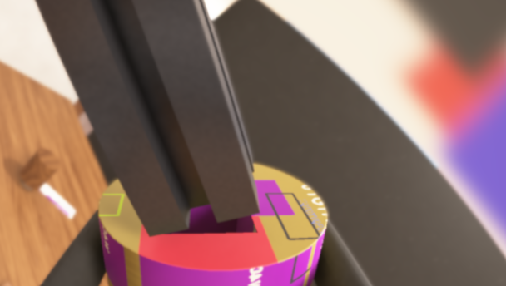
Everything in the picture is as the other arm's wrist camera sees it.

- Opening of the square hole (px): (201, 207)
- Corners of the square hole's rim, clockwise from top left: (155, 187), (240, 186), (257, 232), (151, 234)
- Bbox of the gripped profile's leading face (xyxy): [149, 153, 260, 237]
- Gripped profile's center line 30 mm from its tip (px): (147, 42)
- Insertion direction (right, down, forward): [-0.05, 0.90, 0.43]
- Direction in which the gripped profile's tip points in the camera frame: [0.29, 0.79, 0.55]
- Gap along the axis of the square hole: 6 mm
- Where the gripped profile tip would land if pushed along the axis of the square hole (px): (203, 219)
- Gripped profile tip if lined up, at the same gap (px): (202, 180)
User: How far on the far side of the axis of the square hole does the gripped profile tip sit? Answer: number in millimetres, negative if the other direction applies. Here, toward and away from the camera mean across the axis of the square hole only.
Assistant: -5
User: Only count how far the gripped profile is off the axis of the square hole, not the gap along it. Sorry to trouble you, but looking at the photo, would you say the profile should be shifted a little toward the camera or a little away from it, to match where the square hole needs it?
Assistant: away
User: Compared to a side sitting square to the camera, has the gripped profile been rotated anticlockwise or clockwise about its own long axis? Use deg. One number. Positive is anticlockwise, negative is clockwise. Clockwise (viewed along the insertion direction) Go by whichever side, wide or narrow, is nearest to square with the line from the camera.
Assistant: -14
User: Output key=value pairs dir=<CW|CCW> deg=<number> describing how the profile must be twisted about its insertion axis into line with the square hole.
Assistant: dir=CCW deg=8
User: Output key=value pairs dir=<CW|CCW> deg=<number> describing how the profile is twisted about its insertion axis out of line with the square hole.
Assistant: dir=CW deg=8
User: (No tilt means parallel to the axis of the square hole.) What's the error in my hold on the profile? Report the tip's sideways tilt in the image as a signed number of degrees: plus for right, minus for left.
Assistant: 20°
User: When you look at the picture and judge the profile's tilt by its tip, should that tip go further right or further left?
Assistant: The tip should go further left.
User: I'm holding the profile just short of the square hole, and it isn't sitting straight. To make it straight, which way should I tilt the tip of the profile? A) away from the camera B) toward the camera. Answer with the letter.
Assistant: B
